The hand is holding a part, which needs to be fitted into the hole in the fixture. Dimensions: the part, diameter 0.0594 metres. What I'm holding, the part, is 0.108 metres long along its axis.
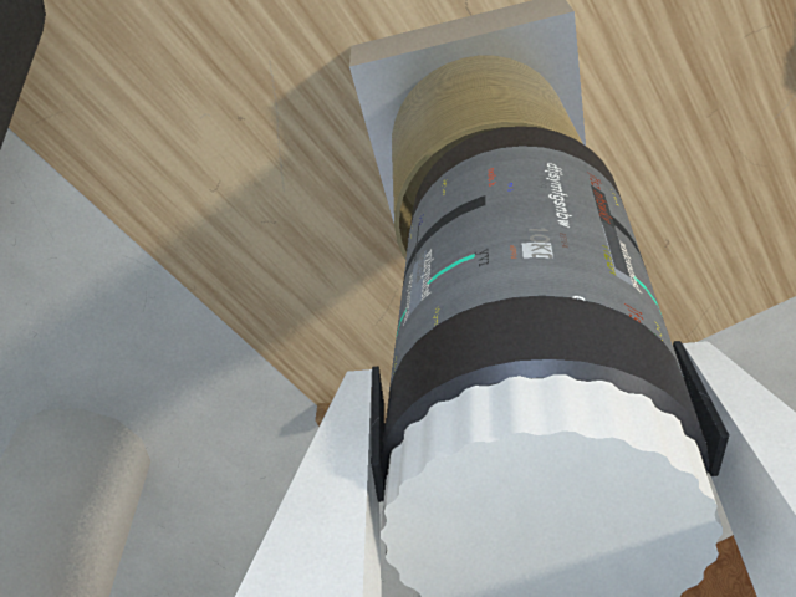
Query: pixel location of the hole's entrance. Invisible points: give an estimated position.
(498, 220)
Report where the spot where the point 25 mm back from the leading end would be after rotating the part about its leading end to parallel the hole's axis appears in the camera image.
(529, 269)
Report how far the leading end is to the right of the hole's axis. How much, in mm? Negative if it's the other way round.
4
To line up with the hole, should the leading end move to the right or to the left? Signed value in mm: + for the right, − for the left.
-4
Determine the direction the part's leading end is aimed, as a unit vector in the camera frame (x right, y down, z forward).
[0.08, -0.59, 0.80]
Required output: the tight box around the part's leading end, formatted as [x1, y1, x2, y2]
[419, 130, 612, 296]
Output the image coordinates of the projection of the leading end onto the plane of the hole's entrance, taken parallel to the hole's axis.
(510, 204)
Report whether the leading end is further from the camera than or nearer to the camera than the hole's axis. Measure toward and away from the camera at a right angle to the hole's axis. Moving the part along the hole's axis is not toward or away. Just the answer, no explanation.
nearer
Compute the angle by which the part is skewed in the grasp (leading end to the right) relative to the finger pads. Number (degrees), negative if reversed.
5.9
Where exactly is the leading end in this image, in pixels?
(514, 219)
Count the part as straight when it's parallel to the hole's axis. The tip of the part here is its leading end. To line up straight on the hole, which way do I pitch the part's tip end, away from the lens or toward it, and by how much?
Toward the lens, 2.4°
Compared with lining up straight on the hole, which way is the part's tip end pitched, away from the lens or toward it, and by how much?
Away from the lens, 2.4°
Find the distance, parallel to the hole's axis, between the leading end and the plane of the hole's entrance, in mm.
9 mm
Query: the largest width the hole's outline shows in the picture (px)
202
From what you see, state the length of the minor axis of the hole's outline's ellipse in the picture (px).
168
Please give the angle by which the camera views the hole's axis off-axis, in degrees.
32.6
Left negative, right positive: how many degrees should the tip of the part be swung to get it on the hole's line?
-5.5°
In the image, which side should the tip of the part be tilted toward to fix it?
Left
